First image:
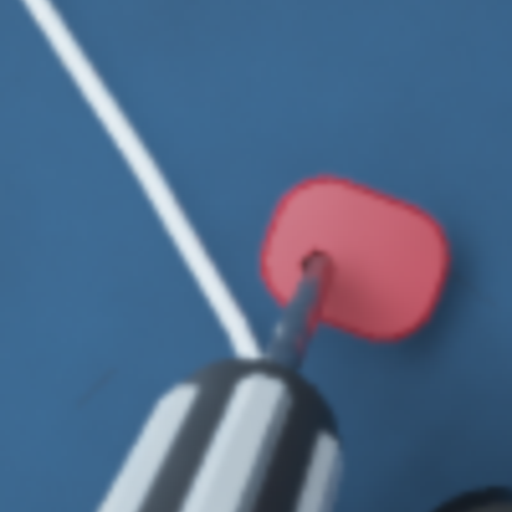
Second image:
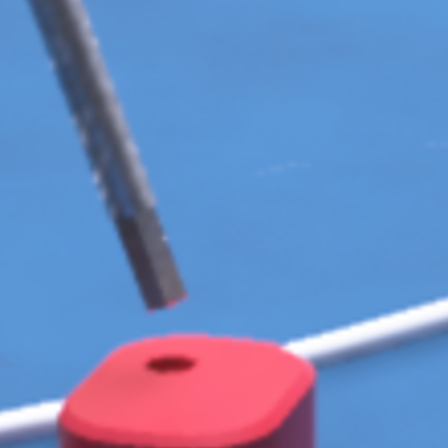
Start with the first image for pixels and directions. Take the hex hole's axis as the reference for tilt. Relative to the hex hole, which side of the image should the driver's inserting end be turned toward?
Left
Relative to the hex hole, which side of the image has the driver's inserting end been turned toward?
Right
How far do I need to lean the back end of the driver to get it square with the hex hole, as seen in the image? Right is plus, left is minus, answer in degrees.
6.5°
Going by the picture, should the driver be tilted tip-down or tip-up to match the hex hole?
tip-down
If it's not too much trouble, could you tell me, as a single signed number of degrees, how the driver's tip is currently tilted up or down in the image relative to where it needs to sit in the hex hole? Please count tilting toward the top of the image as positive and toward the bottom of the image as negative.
+18.2°
